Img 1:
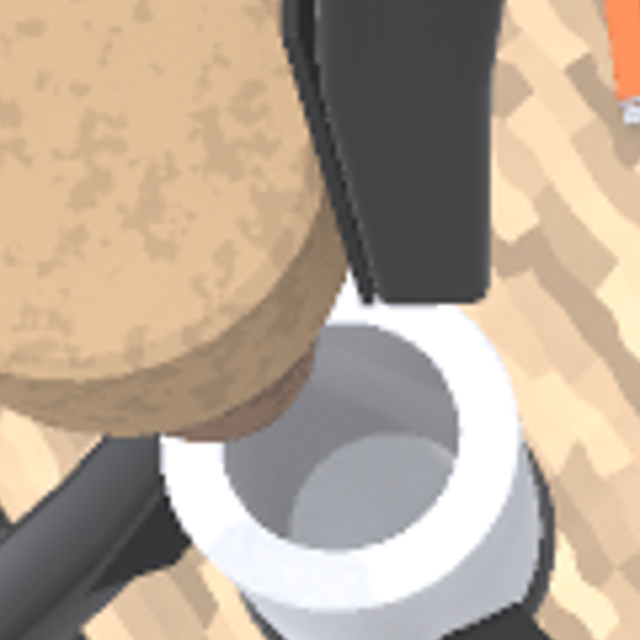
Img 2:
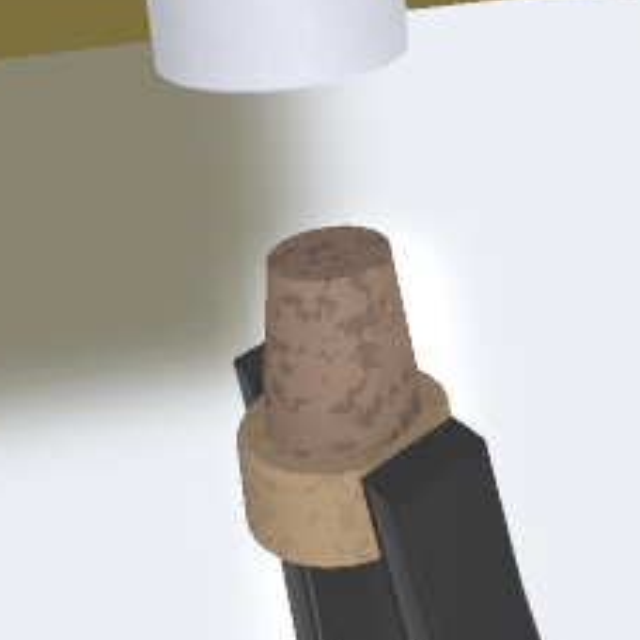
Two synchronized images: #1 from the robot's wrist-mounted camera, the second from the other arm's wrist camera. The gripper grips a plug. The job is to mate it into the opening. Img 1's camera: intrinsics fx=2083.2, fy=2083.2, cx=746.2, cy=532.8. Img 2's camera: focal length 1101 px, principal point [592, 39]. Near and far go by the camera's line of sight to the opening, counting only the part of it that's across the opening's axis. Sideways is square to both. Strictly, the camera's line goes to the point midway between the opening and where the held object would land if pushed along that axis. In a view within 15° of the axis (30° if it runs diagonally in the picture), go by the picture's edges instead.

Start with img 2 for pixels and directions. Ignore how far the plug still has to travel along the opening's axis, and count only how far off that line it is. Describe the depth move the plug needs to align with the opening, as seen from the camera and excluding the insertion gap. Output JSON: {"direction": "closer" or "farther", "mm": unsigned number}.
{"direction": "farther", "mm": 5}

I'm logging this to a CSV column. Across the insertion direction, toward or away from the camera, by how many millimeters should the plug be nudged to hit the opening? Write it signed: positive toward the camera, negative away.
-5

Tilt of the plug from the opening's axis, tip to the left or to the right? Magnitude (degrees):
0.0°

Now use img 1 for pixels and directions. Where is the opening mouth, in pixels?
[340, 435]

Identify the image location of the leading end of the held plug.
[210, 342]

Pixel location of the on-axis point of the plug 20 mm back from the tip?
[147, 245]

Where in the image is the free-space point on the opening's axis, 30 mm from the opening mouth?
[280, 322]

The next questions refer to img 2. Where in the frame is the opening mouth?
[285, 54]

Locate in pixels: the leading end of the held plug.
[329, 252]

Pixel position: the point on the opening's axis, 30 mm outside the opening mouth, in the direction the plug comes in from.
[307, 271]

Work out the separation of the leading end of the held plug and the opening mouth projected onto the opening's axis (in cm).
2.5

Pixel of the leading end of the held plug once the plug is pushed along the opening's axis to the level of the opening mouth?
[311, 63]

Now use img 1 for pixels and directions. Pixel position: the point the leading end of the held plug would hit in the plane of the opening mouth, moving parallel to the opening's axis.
[270, 434]
